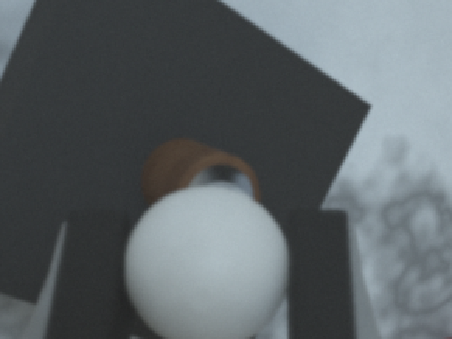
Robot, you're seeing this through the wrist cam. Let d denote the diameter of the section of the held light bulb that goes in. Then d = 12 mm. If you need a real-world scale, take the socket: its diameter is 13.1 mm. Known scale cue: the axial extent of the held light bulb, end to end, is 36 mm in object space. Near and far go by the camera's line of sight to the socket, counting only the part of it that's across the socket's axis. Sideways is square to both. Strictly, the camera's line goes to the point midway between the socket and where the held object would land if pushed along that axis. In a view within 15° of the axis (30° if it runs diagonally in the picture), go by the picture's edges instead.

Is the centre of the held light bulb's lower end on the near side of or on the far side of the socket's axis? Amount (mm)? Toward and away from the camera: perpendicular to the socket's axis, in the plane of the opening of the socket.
near side, 3 mm
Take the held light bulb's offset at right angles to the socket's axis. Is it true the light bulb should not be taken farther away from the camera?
No
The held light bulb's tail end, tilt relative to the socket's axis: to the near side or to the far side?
near side
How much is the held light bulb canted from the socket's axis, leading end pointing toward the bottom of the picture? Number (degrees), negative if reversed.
-15
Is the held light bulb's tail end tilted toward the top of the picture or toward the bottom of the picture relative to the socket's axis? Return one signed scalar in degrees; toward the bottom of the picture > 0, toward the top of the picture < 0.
15
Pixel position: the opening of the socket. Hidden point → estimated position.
[219, 201]
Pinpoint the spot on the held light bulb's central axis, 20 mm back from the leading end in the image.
[211, 255]
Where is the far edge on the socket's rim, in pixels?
[247, 216]
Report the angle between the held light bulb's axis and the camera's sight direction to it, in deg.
16 degrees
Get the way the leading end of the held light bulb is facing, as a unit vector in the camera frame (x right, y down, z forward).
[0.00, -0.37, 0.93]
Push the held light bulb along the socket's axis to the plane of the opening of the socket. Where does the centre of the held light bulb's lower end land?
[200, 204]
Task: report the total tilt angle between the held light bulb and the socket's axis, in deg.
28 degrees
